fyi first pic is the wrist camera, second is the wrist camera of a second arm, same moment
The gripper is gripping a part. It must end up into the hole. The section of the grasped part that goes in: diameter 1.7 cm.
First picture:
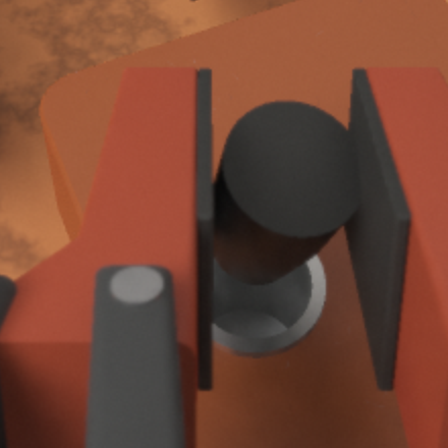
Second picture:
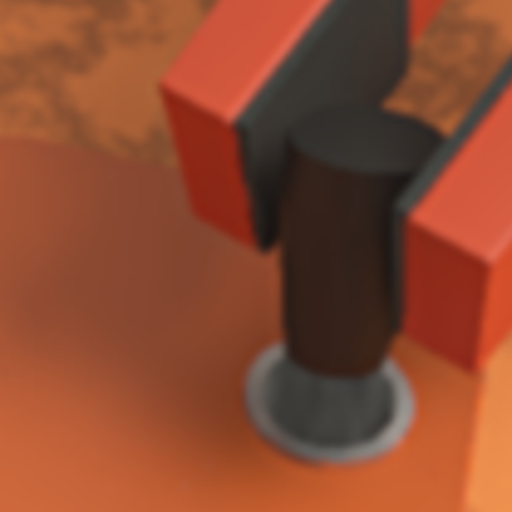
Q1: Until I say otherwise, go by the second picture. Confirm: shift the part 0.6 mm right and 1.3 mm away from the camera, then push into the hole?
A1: Not yet. Tilt the part's upper end 3° right and 14° towards the camera, pivoting on its leading end. Then make that move, and guide it straight in.
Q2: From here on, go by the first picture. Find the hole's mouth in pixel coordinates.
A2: (252, 281)
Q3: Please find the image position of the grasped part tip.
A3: (254, 240)
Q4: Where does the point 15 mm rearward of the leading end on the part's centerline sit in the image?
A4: (275, 200)
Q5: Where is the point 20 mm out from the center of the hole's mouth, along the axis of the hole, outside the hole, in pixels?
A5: (257, 207)
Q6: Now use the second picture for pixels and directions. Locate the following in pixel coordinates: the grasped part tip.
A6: (335, 350)
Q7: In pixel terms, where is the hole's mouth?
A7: (329, 396)
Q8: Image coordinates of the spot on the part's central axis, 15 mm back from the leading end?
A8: (353, 236)
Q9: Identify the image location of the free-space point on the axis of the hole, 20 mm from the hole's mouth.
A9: (356, 278)
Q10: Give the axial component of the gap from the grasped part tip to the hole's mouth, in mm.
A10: 9.4
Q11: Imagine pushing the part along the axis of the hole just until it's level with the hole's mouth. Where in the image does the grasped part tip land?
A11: (323, 402)
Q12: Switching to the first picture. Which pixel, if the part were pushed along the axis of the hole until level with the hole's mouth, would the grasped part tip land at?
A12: (251, 272)
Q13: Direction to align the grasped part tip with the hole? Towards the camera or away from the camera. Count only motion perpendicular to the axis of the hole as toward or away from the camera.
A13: Towards
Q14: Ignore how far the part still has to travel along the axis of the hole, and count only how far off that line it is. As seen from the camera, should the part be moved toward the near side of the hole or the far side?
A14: near
